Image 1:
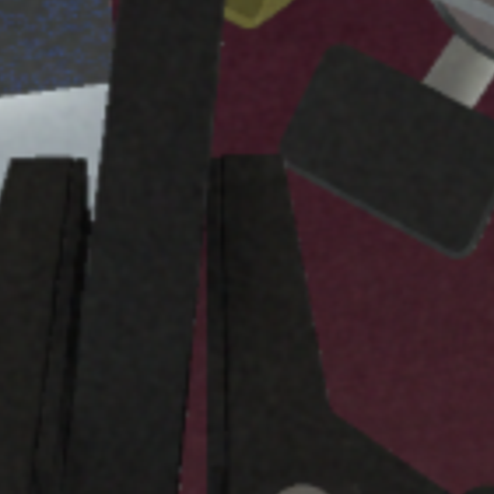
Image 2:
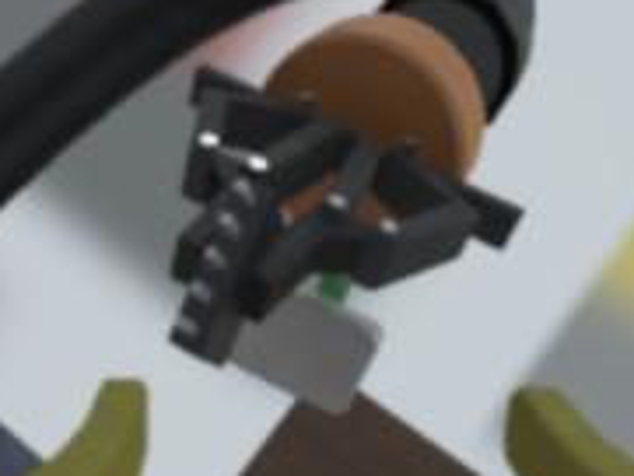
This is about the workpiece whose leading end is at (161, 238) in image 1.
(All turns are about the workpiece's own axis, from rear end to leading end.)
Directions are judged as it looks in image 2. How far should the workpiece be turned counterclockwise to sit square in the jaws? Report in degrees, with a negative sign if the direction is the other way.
-6
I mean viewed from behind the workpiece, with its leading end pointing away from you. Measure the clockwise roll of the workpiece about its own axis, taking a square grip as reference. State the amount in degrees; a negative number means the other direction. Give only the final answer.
6
